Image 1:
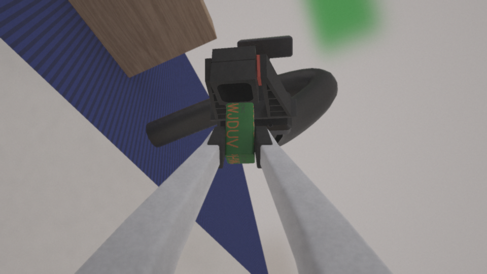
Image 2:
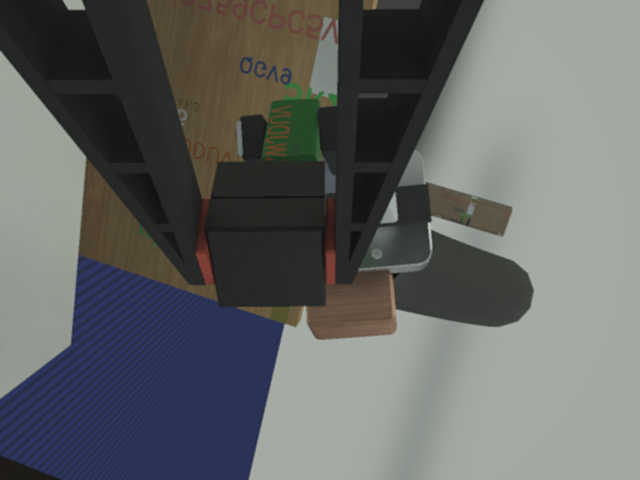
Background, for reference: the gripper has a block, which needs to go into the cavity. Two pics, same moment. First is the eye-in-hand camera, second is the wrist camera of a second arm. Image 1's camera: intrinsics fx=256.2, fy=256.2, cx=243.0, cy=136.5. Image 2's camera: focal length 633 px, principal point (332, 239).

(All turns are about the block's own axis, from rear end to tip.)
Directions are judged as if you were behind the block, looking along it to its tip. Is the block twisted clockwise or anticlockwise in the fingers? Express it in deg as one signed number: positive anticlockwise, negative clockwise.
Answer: +3.8

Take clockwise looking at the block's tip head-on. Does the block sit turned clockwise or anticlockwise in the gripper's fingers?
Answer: Clockwise

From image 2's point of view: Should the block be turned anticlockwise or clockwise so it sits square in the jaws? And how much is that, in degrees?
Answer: Anticlockwise, 3.8°

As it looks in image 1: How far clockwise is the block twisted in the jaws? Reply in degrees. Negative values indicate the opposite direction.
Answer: -3.8
